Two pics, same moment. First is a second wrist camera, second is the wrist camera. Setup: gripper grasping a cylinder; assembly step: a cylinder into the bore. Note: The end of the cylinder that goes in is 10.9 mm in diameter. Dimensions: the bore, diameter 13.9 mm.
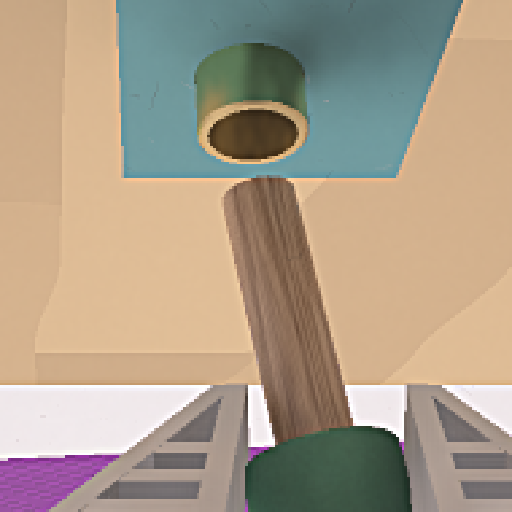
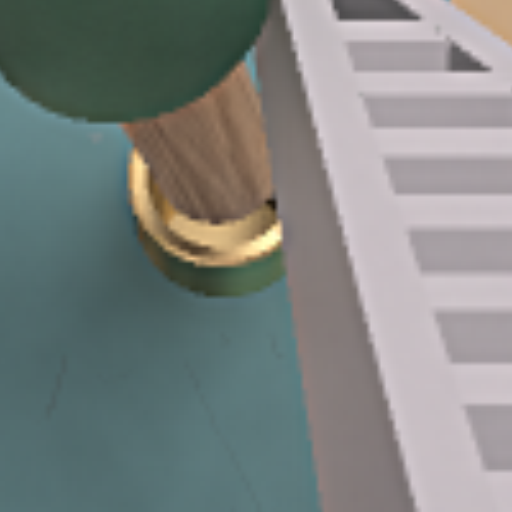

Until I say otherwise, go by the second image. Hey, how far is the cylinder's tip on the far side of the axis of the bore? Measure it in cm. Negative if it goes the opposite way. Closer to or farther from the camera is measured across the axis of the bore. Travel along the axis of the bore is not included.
-0.32

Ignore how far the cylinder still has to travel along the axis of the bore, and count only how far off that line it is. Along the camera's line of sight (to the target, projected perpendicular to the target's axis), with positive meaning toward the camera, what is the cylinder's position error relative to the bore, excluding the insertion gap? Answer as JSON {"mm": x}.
{"mm": 3.2}

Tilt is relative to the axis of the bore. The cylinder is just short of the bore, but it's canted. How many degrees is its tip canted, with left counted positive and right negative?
-8°
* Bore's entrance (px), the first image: (253, 135)
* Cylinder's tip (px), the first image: (258, 196)
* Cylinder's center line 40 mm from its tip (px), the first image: (318, 451)
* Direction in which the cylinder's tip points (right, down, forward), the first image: [-0.22, -0.90, 0.38]
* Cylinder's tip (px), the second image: (218, 162)
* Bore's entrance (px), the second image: (221, 173)
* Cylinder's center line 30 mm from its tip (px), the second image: (152, 34)
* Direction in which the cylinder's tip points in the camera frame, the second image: [0.22, 0.44, 0.87]
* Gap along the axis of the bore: 1.27 cm
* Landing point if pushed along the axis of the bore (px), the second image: (221, 207)
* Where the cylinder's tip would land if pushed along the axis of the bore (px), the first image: (253, 123)

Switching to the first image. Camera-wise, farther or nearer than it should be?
Nearer

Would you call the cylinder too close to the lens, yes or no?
Yes
